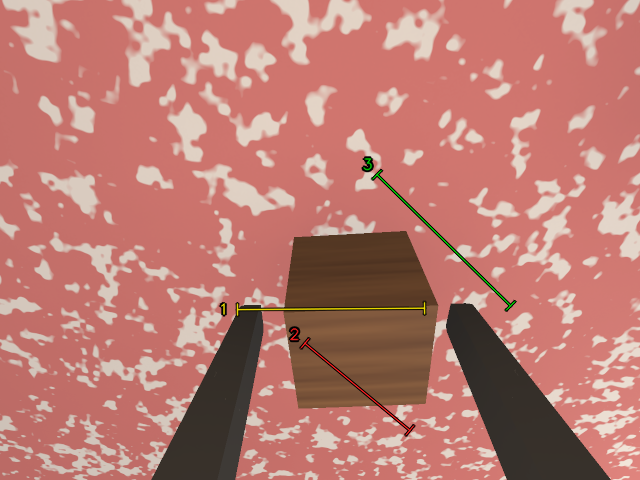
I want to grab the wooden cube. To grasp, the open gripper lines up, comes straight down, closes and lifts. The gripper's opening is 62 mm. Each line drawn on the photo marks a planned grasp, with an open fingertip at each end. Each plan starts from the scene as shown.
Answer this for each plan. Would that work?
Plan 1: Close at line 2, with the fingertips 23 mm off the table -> No
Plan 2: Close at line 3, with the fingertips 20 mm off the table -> No
